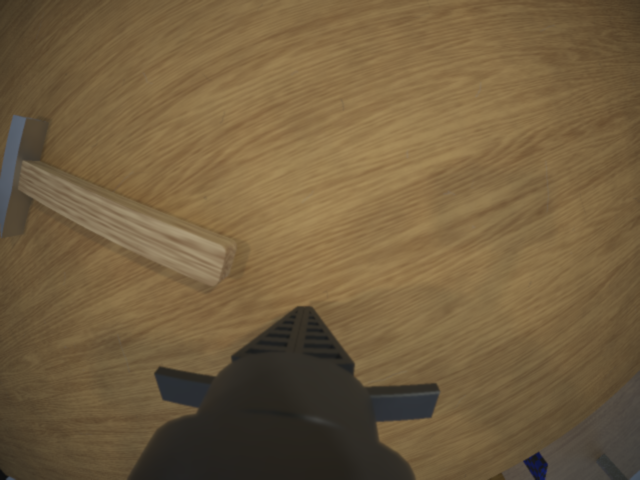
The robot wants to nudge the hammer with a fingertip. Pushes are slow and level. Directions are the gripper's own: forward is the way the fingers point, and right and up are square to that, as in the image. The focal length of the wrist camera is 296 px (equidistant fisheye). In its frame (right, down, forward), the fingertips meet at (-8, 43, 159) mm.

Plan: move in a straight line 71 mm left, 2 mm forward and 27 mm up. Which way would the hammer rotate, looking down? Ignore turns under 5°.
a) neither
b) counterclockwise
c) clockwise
a

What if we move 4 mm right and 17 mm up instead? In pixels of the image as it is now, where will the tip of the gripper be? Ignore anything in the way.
(313, 290)

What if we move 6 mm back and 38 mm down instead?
(303, 377)

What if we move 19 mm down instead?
(304, 346)

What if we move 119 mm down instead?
(304, 449)
